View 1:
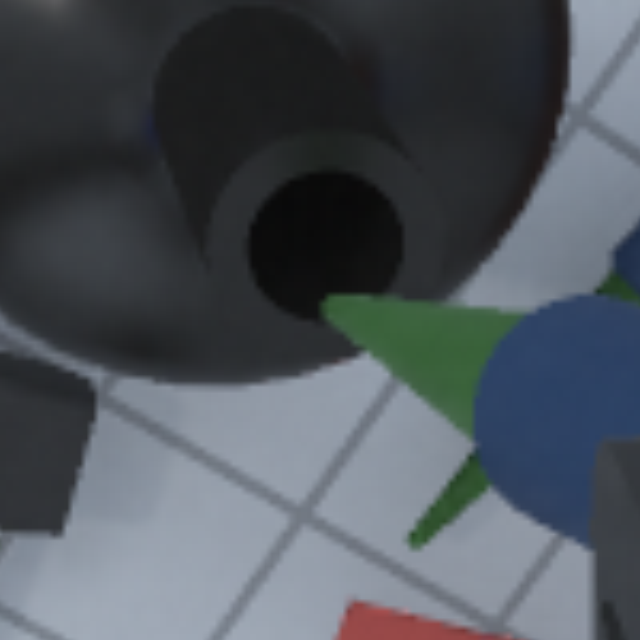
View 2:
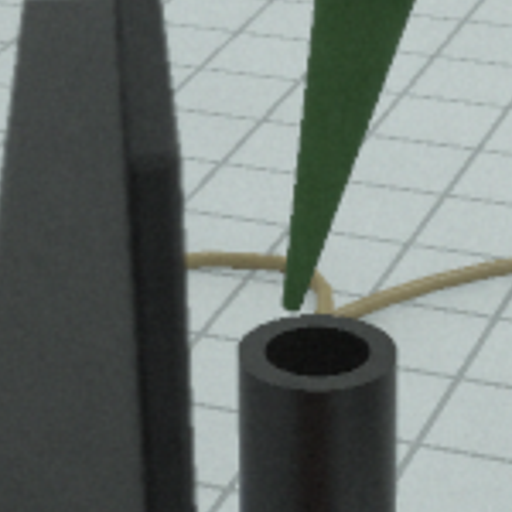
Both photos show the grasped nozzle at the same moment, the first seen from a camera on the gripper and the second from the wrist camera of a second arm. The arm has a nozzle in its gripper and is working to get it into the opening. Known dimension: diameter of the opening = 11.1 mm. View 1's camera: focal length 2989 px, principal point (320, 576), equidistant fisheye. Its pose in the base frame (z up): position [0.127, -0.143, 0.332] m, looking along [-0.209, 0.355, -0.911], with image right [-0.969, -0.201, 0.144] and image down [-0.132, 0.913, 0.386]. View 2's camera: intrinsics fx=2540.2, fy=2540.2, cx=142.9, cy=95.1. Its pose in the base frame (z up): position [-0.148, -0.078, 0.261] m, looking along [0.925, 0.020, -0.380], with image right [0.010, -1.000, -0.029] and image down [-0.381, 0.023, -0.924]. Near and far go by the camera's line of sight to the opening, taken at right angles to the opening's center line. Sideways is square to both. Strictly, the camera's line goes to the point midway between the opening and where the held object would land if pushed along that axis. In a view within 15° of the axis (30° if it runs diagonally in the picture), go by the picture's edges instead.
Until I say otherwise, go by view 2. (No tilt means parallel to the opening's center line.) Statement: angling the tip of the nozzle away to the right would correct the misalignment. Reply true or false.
true
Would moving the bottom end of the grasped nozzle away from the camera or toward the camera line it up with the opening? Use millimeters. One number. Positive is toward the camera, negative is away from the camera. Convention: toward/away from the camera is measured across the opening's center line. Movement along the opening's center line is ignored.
-0.6
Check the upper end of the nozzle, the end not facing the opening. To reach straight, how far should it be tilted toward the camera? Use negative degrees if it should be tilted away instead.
-8°
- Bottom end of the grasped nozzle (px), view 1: (337, 308)
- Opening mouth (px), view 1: (326, 246)
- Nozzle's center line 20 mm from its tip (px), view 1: (442, 352)
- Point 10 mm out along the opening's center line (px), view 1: (348, 289)
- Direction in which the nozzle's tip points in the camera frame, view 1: [-0.32, -0.22, 0.92]
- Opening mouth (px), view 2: (317, 351)
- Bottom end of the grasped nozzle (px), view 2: (291, 306)
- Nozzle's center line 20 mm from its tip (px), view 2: (329, 144)
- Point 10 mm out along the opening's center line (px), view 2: (316, 264)
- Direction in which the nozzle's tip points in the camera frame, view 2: [-0.16, 0.85, 0.51]
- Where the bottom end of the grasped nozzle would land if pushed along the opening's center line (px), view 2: (291, 354)
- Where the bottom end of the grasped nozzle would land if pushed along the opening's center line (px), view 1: (325, 284)
